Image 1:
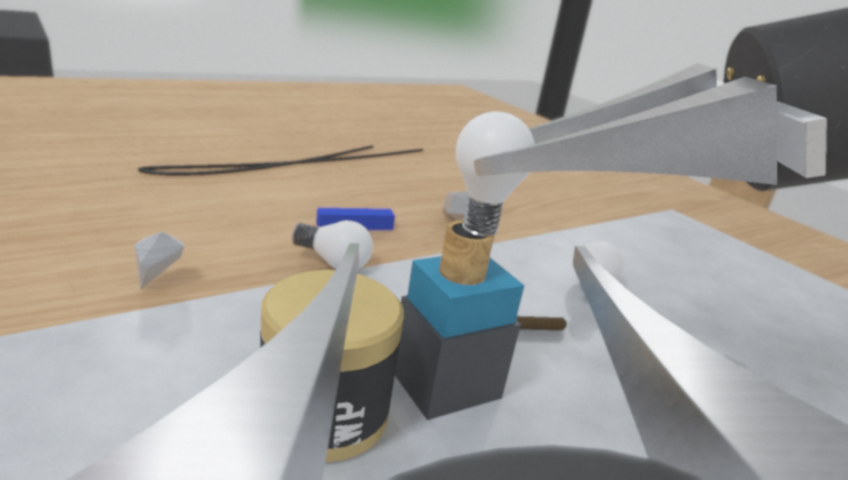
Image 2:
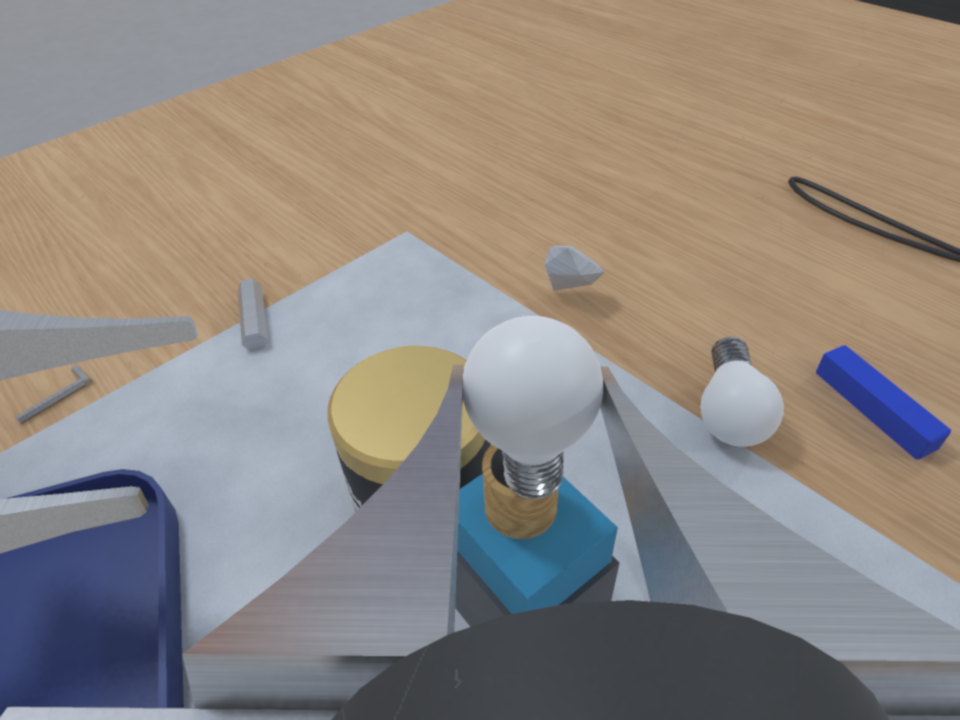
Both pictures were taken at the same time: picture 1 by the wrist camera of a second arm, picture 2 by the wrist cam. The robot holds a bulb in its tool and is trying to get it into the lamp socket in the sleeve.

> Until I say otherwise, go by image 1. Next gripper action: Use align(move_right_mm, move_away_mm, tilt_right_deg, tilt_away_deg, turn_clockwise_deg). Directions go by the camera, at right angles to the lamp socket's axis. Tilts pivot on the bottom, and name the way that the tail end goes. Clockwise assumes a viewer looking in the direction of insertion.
align(-4.1, -3.4, 0, 2, 0)
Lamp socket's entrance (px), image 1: x=470, y=230
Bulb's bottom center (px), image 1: x=479, y=228
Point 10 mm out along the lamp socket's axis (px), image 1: x=474, y=211
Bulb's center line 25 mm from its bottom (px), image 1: x=489, y=179
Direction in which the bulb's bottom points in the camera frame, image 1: [-0.14, 0.88, 0.45]
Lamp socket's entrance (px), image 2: x=521, y=464
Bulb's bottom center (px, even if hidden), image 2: x=533, y=475
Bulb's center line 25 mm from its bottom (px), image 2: x=532, y=419
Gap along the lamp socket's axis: 0.4 mm
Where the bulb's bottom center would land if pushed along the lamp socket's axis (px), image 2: x=533, y=475
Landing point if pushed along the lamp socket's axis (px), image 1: x=479, y=229

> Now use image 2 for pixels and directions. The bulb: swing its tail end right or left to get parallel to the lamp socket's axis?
Right

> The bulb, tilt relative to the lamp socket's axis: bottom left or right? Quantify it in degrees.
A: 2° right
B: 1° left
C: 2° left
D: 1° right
A
